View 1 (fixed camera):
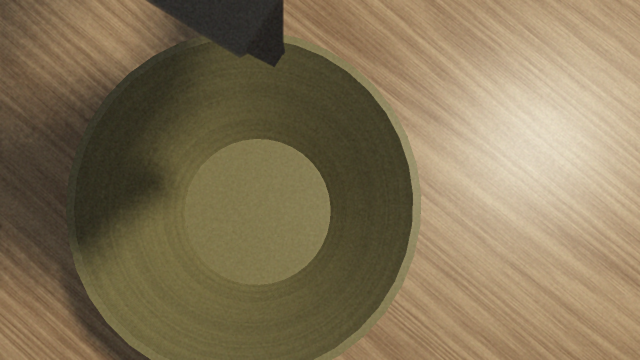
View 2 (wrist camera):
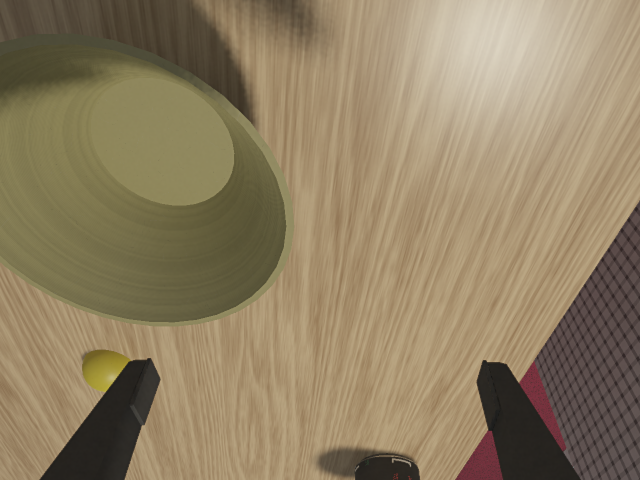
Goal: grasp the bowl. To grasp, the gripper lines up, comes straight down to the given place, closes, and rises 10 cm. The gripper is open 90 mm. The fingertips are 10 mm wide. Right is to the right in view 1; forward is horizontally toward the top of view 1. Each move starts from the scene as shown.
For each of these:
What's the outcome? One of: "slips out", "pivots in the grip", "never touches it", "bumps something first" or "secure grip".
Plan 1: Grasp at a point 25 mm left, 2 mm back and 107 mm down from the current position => pivots in the grip
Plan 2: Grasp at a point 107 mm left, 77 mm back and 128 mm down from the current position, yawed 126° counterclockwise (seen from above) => pivots in the grip
